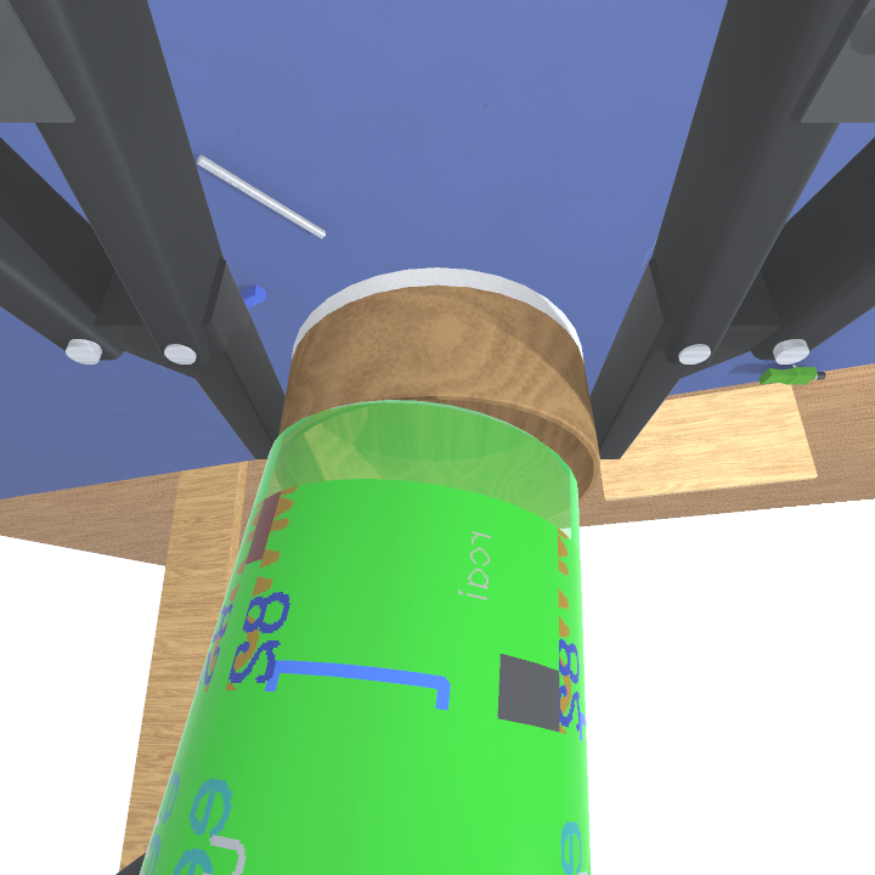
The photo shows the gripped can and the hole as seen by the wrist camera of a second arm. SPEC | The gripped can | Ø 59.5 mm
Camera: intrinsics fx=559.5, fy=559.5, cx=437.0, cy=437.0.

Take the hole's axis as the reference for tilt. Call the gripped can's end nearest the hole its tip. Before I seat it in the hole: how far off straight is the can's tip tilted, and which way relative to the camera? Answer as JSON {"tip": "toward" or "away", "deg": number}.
{"tip": "away", "deg": 2}
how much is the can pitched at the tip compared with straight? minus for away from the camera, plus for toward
-2°
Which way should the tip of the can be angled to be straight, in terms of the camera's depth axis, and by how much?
Toward the camera, 2°
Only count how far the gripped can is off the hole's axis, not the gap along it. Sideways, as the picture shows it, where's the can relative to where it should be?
Too far left
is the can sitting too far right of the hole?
no
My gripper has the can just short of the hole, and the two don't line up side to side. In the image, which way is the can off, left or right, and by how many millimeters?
Left, 3.0 mm
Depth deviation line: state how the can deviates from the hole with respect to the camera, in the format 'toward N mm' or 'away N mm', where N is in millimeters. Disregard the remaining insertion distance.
toward 11.2 mm
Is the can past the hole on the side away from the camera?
No
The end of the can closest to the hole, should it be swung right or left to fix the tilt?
It should be swung left.
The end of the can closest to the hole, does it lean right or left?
It leans right.
